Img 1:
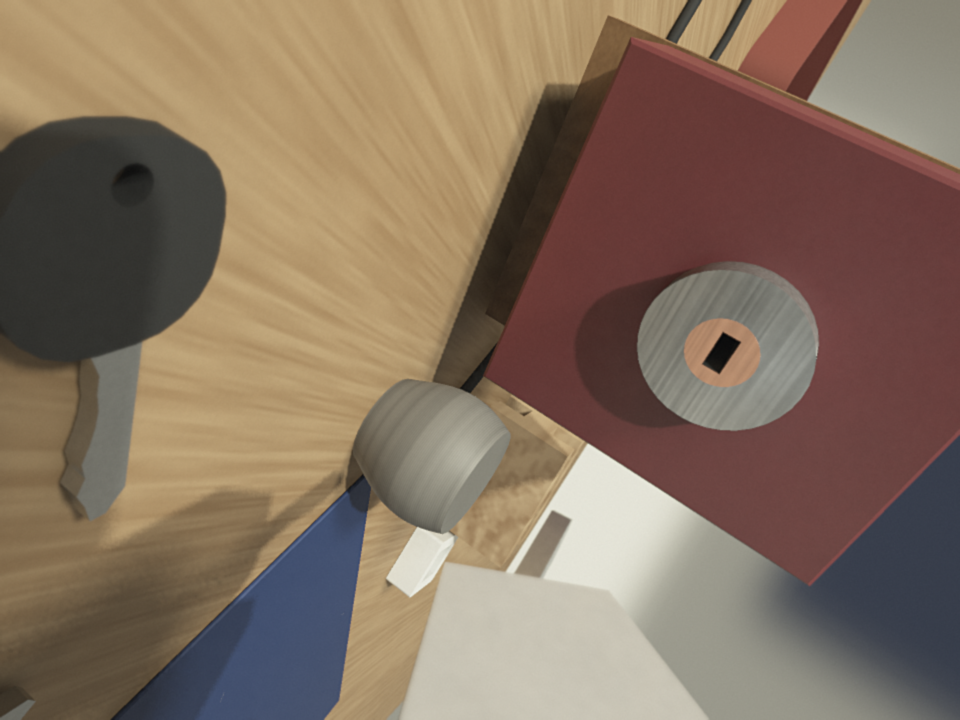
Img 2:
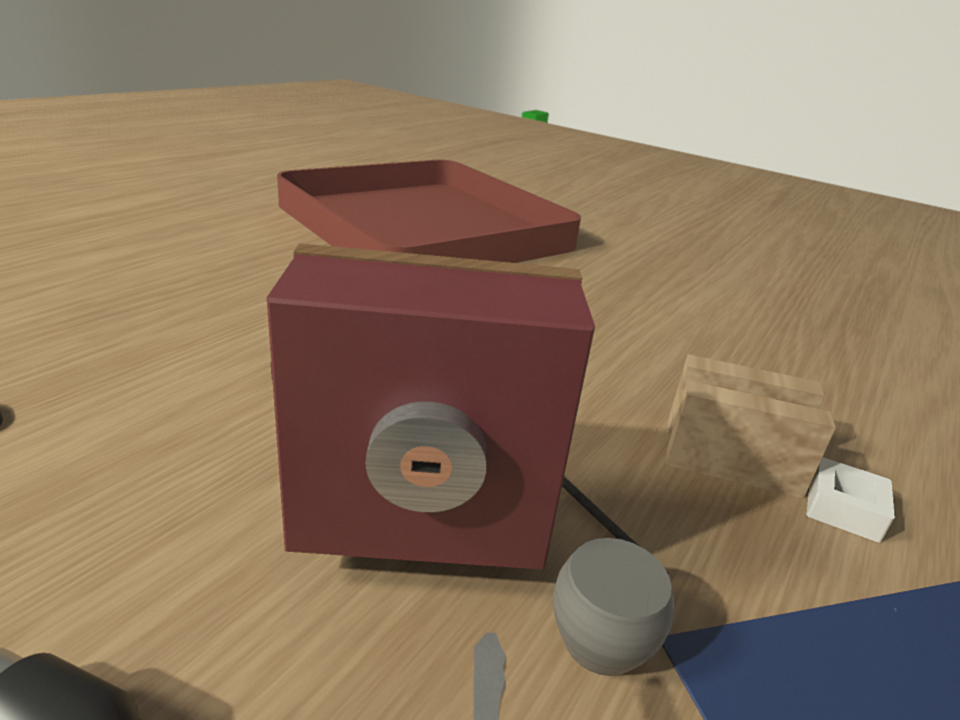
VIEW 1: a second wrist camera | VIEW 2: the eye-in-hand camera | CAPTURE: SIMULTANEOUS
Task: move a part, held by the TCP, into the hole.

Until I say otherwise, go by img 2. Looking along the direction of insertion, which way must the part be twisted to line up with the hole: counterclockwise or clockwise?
clockwise
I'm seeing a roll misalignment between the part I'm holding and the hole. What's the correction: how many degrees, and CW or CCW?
7° CW
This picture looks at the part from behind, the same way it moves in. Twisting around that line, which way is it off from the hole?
Counterclockwise.
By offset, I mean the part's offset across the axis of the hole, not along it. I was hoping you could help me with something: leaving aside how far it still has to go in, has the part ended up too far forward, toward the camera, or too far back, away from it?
back
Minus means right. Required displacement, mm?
16 mm
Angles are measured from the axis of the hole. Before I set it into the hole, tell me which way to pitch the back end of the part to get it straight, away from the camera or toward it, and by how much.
Away from the camera by 3°
